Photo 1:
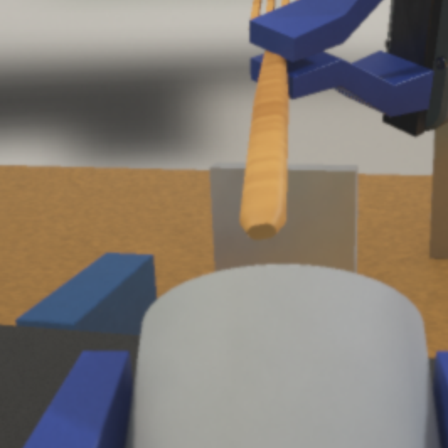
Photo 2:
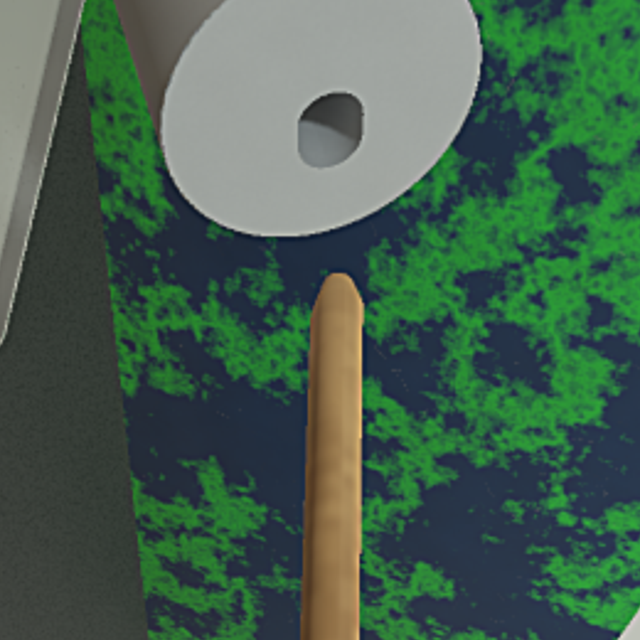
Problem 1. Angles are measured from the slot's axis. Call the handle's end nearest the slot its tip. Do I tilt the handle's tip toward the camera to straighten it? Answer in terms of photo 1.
No.

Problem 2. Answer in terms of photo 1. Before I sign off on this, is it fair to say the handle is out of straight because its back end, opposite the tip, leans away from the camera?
Yes

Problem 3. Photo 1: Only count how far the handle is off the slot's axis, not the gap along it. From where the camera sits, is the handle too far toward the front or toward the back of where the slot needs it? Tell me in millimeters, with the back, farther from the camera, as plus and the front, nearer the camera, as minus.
+7 mm

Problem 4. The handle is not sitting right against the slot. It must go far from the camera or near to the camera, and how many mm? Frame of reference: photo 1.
Near to the camera, by 7 mm.

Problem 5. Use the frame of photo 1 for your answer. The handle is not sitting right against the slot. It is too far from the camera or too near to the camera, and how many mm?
Too far from the camera, by 7 mm.

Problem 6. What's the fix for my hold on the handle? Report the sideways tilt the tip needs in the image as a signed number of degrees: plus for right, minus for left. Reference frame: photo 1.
2°
